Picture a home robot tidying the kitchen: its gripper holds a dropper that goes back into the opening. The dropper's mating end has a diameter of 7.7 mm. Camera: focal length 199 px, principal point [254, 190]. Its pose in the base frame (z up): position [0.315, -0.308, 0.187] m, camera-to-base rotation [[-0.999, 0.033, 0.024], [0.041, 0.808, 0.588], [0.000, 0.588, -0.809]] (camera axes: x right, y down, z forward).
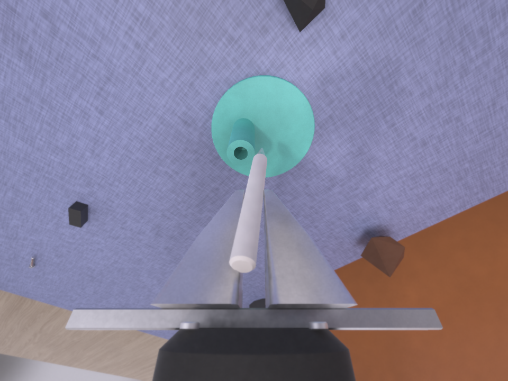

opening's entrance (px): [240, 153]
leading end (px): [261, 148]
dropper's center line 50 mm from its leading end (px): [254, 191]
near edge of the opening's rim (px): [240, 146]
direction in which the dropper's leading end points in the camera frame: [0.10, -0.59, 0.80]
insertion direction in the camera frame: [0.00, -0.59, 0.81]
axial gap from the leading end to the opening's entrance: 0.02 cm
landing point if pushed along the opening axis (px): [261, 148]
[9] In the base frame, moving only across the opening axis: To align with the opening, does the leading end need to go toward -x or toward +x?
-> +x
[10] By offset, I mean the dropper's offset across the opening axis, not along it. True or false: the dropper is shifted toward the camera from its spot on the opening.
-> True
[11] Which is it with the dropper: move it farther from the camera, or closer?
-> Move it farther from the camera, 4.0 mm.
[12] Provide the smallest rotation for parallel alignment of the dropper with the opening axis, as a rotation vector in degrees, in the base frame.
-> [0, -6, 0]
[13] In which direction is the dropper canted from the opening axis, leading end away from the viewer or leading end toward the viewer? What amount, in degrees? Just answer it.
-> toward, 0.3 degrees
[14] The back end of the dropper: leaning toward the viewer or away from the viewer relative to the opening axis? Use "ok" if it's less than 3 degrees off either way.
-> ok
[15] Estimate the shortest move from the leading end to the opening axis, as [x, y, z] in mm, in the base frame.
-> [15.1, 2.9, 0.0]
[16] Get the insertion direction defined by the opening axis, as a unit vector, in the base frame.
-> [0.00, 0.00, -1.00]
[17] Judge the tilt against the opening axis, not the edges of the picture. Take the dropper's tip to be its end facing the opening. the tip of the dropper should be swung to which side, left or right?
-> left
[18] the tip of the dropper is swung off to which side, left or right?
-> right
